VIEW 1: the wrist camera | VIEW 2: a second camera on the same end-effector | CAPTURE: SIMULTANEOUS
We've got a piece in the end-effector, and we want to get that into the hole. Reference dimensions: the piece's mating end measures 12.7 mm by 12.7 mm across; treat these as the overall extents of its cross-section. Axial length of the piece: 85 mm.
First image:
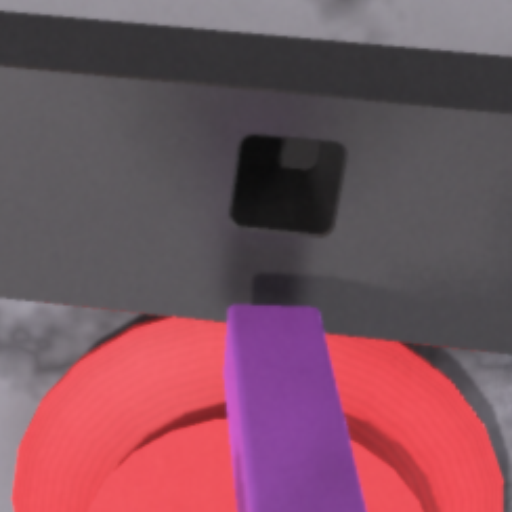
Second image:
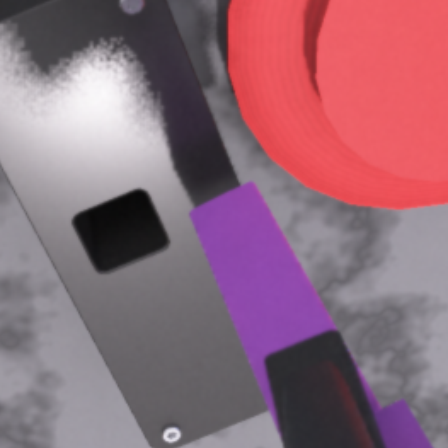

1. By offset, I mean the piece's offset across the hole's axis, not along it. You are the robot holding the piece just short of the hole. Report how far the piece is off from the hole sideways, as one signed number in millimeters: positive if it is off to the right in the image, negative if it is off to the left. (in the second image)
+19.8 mm
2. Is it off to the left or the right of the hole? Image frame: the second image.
right
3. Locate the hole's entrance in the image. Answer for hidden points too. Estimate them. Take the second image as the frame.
[121, 232]
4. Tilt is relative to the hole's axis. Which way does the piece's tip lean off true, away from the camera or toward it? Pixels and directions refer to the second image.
Away
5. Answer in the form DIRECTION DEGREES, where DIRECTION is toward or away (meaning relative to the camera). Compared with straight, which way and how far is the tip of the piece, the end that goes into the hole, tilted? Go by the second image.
away 2
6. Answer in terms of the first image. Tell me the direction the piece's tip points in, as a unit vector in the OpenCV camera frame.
[0.09, -0.44, 0.89]
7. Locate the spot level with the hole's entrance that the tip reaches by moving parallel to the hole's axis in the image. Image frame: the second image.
[220, 192]
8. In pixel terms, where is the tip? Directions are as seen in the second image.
[233, 221]
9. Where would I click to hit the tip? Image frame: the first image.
[270, 341]
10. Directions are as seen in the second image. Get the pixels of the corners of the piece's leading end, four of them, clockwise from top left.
[190, 211], [250, 181], [274, 231], [216, 260]
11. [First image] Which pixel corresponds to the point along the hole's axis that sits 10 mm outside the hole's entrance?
[292, 217]
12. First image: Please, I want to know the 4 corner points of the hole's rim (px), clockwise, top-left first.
[242, 134], [346, 145], [330, 236], [229, 226]
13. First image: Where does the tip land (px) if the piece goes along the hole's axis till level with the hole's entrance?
[266, 306]
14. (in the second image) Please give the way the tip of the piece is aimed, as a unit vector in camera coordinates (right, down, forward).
[-0.16, -0.38, 0.91]
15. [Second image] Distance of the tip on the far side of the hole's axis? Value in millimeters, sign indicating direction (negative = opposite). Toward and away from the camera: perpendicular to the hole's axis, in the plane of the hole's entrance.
-1.4
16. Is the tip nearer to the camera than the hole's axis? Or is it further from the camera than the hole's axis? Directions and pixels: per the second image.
Nearer
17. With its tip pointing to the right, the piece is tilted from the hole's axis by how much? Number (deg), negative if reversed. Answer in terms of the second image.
-1
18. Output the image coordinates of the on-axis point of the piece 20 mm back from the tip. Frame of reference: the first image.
[284, 430]
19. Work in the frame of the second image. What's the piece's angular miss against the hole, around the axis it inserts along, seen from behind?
4 degrees counterclockwise
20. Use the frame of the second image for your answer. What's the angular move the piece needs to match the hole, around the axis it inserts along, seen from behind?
4 degrees clockwise
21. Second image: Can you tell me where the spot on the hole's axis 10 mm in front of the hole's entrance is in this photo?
[129, 264]
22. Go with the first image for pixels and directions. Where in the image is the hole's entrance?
[286, 186]
